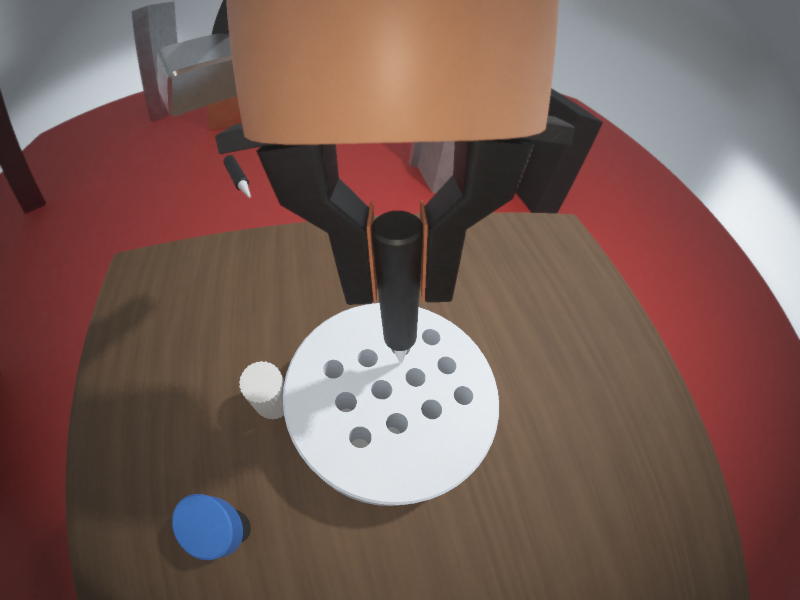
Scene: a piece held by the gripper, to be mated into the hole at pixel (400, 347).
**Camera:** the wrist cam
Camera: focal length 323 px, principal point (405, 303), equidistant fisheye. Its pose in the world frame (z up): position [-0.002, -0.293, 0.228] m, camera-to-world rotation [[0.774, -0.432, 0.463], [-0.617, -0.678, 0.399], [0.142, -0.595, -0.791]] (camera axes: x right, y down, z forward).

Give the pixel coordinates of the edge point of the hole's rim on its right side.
(410, 349)

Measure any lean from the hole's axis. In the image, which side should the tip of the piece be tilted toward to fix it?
Left

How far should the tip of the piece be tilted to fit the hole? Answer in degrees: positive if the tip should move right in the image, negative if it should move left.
-7°

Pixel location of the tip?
(400, 362)

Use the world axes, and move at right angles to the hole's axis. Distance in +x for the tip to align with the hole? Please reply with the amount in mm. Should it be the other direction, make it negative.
6.1

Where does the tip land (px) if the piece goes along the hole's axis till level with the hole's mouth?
(400, 363)

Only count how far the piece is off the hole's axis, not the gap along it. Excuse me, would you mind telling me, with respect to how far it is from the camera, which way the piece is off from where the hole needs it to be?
Too near the camera

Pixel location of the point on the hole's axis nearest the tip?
(400, 346)

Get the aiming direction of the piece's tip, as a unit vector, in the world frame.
[0.14, -0.05, -0.99]

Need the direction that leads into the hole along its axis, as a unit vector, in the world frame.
[0.00, 0.00, -1.00]

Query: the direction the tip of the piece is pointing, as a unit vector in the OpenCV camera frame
[0.00, 0.56, 0.83]

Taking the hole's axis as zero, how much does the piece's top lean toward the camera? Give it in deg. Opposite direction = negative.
4

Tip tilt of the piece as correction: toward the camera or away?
As correction, the tip should be tilted 4° toward the camera.

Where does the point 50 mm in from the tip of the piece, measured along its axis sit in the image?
(399, 311)

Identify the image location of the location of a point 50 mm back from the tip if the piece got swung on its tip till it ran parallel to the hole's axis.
(416, 307)

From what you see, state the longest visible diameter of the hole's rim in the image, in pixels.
20 px

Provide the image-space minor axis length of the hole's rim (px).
17 px

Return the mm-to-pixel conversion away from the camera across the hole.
1.6

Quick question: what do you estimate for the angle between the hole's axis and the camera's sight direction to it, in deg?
30°

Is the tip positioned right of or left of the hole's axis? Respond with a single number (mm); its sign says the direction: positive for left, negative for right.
-2.4
